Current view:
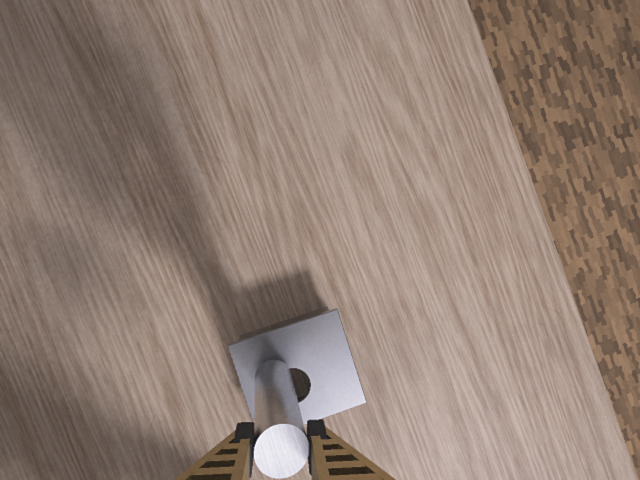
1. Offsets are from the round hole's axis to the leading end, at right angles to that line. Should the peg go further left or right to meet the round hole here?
right
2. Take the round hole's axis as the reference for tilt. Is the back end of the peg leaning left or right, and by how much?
Right, 4°
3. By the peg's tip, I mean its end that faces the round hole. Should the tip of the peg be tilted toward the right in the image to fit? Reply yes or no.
yes
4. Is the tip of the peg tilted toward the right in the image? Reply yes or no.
no
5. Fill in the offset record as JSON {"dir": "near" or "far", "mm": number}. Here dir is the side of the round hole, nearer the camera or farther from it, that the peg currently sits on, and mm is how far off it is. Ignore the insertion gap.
{"dir": "near", "mm": 5.3}
